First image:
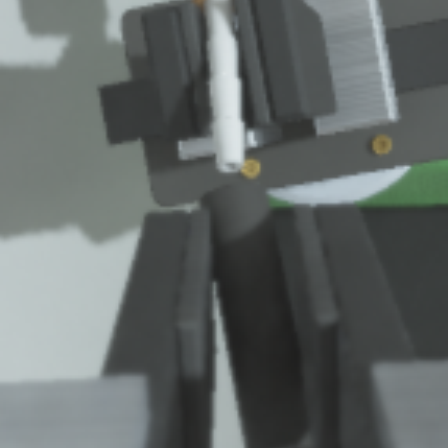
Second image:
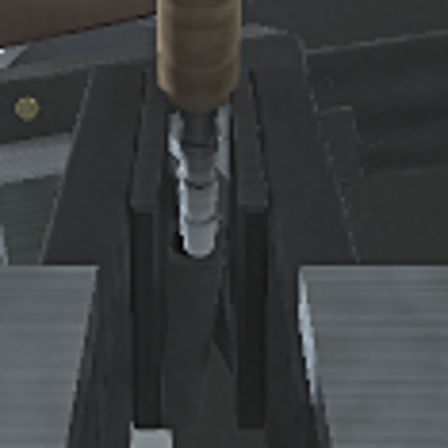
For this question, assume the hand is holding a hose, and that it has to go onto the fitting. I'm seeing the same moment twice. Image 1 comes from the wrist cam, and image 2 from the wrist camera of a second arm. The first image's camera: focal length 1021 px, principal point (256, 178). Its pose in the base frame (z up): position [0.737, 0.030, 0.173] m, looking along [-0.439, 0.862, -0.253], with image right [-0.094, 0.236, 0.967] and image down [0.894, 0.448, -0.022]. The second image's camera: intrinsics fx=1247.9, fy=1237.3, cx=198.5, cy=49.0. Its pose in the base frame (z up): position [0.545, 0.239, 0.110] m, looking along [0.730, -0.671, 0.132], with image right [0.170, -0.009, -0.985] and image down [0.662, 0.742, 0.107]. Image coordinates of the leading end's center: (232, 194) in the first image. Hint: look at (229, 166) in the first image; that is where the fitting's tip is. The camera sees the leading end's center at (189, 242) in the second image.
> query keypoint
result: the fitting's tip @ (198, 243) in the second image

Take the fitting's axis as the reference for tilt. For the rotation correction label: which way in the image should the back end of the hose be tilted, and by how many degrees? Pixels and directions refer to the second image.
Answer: Right, 5°
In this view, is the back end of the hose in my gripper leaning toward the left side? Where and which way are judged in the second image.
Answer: Yes
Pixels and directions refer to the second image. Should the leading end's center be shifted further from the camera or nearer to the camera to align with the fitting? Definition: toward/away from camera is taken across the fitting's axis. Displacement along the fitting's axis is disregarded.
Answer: nearer
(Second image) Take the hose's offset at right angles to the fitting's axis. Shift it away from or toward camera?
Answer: Toward
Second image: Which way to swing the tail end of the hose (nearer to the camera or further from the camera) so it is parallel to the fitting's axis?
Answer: further
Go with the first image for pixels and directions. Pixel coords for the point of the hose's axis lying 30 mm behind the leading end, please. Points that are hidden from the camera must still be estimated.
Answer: (276, 415)
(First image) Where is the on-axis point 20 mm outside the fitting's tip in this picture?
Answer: (238, 296)
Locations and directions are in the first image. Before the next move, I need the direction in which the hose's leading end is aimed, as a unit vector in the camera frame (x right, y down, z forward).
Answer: [-0.19, -0.92, 0.35]
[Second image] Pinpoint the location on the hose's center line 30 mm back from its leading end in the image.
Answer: (172, 384)
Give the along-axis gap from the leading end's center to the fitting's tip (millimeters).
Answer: 7.2 mm
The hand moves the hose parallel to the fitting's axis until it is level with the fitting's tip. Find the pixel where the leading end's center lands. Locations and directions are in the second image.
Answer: (189, 210)
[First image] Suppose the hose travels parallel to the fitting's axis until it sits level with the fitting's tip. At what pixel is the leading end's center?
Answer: (229, 148)
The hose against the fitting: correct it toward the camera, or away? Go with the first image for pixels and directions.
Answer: away
